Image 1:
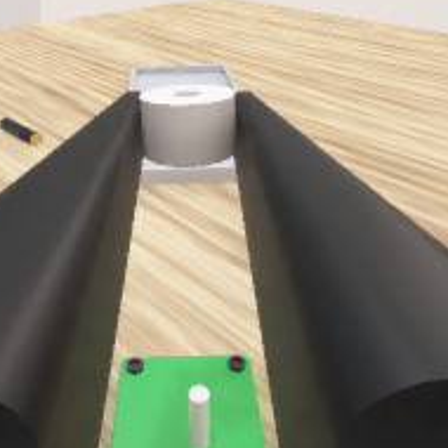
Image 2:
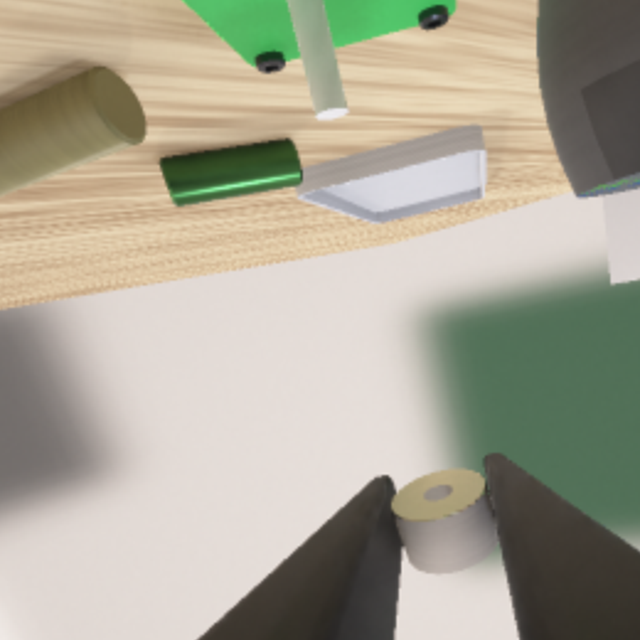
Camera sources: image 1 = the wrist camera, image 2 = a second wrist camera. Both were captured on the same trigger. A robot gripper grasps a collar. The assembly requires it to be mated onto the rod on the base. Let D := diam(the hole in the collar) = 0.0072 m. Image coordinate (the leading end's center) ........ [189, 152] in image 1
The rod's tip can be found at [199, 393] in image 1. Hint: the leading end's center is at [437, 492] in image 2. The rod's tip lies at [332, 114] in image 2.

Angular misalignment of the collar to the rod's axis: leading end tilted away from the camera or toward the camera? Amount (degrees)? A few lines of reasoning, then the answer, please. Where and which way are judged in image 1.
If it were straight, the collar would be seen about 65° from end-on
It's seen about 72° from end-on
Its rear end leans 72 - 65 = 7° away from the camera, so its leading end points toward the camera
So: Toward, 7°
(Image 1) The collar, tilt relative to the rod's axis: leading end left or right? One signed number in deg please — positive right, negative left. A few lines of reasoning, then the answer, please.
Leading end at [189, 152]
10 mm back along its center line: [188, 113]
If it were straight, that would be at [189, 115]
The difference has a component of 1.7 px left
At about 4.06 px/mm, that's 1.7 / 4.06 = 0.4 mm
Its rear end leans asin(0.4 / 10) = 2° that way, so its leading end points right
So: 2
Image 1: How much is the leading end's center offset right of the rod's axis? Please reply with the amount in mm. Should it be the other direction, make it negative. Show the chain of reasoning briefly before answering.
Leading end at [189, 152], rod at [199, 393]
Gap along the axis ≈ 77.5 mm
Pushed straight on, it lands at [189, 383]
Its miss has a component of 9.7 px left
Scale that way ≈ 3.33 px/mm
Offset = 9.7 / 3.33 = 2.9 mm
So: -2.9
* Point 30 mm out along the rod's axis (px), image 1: [199, 313]
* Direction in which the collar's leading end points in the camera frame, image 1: [0.04, 0.97, 0.25]
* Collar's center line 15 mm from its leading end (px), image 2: [452, 544]
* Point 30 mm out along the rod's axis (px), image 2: [373, 286]
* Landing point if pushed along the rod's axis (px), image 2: [350, 115]
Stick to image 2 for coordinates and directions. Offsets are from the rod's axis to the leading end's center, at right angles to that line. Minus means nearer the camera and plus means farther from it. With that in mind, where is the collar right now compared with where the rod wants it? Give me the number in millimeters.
+3.4 mm
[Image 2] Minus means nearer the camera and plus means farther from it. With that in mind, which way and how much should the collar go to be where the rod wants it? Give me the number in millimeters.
-3.4 mm
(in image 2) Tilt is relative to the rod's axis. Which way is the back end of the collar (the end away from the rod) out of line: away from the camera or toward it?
Away from the camera
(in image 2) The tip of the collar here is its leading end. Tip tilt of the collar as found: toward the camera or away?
As found, the tip is tilted 7° toward the camera.
